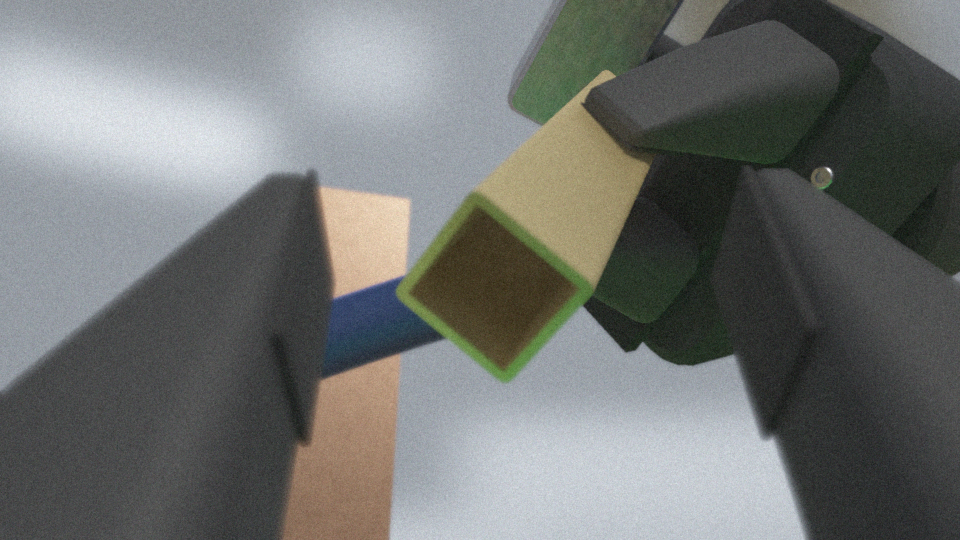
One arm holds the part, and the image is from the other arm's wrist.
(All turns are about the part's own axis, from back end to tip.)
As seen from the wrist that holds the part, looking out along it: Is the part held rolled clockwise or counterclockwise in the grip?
Counterclockwise
